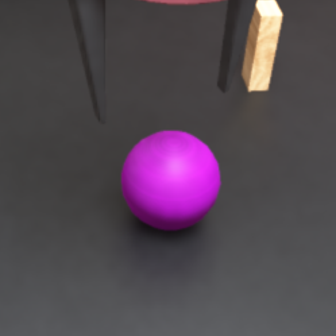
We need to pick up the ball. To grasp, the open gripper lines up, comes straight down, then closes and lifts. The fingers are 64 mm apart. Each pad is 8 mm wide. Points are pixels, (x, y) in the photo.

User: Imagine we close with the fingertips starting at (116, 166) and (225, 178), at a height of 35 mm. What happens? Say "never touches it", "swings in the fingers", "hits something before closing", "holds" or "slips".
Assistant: holds
